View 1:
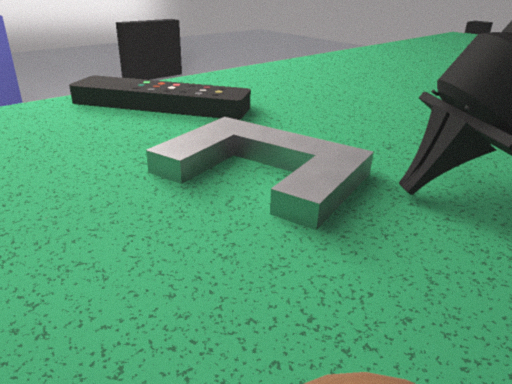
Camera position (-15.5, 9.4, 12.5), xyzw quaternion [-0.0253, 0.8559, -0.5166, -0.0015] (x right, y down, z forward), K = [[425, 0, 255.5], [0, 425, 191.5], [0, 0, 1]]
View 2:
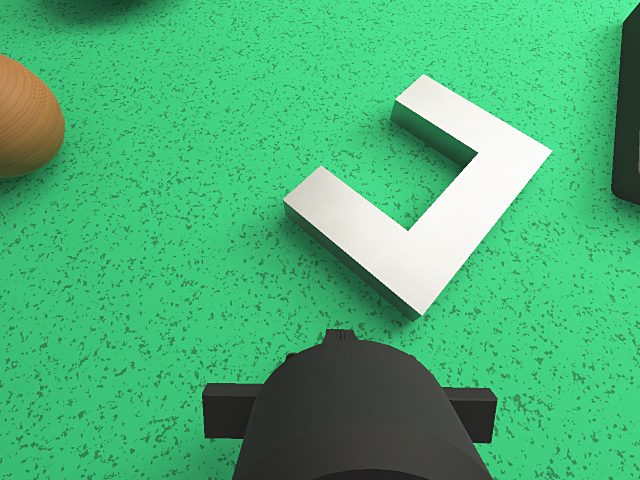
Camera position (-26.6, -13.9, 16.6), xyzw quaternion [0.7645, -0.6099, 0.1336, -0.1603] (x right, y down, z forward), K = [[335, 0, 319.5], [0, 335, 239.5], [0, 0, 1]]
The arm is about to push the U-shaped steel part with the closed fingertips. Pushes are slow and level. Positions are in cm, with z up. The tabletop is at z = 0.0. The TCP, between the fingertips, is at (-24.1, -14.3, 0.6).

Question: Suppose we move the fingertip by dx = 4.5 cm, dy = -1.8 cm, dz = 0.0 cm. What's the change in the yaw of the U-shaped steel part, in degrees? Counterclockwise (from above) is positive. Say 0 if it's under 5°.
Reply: 0

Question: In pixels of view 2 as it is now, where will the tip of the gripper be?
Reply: (390, 252)

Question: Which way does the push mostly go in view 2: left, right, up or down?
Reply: up

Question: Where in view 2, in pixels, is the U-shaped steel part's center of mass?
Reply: (430, 191)

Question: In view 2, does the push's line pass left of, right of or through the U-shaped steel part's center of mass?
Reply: Through it

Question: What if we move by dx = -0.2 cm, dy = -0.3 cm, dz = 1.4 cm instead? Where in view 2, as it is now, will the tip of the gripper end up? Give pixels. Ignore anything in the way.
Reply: (346, 332)
